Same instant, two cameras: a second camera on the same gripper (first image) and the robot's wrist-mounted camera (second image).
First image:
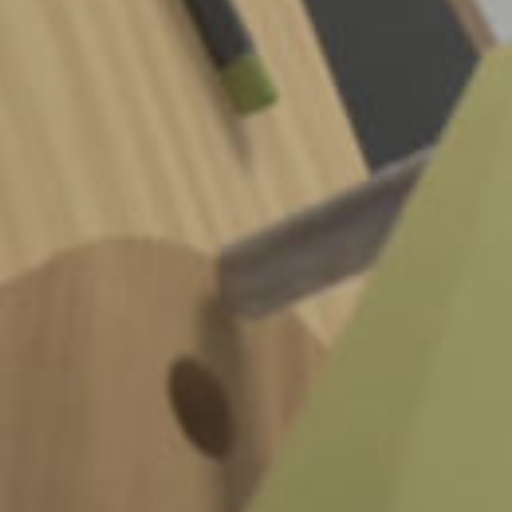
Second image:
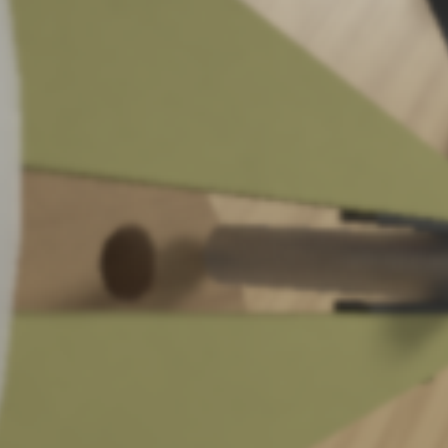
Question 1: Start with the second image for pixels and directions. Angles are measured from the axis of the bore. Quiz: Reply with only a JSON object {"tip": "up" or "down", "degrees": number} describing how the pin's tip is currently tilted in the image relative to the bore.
{"tip": "up", "degrees": 2.4}

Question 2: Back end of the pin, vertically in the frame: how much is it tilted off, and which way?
2.4°, down

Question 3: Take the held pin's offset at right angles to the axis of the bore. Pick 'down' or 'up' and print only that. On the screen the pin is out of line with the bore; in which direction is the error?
up

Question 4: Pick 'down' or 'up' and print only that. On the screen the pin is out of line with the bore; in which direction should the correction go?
down

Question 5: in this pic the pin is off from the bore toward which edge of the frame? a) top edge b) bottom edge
a

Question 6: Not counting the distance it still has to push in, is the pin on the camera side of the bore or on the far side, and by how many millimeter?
On the far side, 16.1 mm.

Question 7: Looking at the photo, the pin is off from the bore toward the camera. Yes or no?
No
